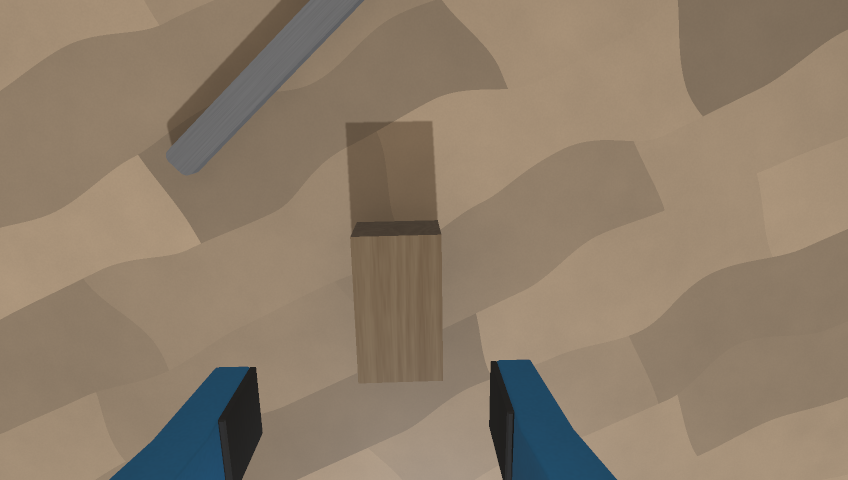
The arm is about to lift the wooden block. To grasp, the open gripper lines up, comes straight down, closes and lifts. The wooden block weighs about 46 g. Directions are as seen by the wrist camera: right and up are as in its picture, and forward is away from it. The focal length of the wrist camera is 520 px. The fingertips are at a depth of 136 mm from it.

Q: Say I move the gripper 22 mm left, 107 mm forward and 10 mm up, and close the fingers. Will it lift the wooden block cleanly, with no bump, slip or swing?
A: No
